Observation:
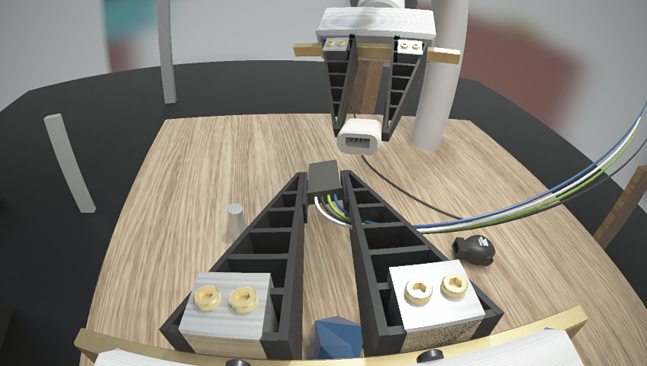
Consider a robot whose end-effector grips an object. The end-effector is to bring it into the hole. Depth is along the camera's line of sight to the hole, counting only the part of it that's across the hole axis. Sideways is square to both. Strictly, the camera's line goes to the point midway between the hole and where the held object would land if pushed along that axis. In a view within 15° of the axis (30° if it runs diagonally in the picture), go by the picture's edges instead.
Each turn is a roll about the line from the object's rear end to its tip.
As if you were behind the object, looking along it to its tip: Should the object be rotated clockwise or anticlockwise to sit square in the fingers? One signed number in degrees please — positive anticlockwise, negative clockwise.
-7
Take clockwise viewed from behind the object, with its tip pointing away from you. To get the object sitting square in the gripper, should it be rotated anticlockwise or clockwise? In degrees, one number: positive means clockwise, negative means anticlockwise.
7
